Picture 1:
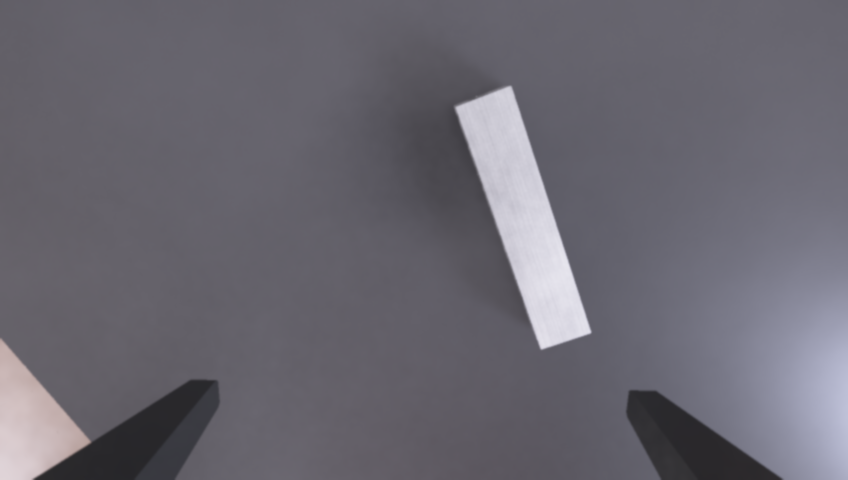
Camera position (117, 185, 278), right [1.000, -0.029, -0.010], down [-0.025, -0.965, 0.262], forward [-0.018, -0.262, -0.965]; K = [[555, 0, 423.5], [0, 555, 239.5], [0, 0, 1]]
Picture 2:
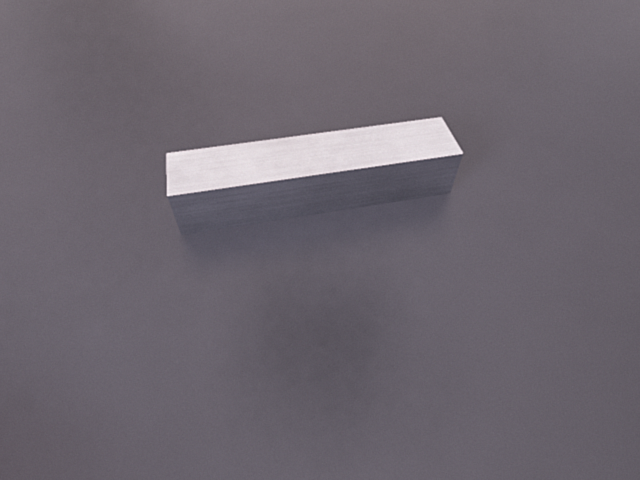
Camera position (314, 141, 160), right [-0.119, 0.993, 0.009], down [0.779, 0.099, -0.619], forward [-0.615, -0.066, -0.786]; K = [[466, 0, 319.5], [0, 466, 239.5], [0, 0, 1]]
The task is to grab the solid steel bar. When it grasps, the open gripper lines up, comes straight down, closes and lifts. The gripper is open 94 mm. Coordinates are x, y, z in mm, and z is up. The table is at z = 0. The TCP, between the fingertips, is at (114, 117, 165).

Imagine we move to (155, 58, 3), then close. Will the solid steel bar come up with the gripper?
No

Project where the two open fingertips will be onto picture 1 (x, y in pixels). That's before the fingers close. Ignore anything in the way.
(419, 328) and (594, 332)
